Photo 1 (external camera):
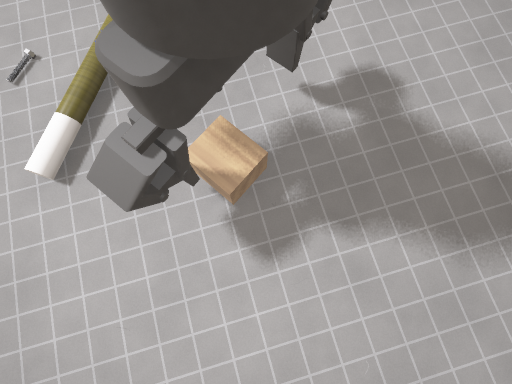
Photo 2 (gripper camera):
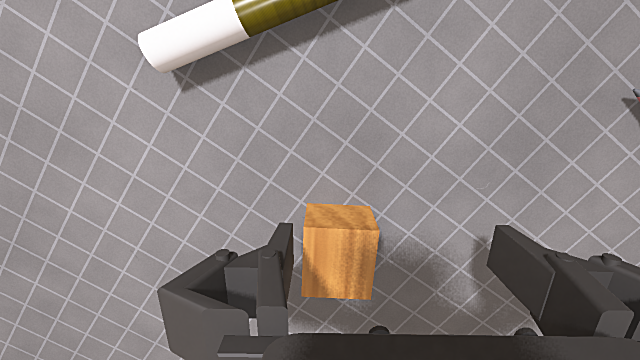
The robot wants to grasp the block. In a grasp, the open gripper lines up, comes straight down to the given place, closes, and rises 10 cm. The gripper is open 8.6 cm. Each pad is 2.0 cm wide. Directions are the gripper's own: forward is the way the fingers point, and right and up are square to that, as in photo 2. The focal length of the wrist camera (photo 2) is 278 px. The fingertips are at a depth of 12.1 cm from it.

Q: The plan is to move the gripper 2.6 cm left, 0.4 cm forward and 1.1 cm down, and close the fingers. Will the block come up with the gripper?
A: Yes
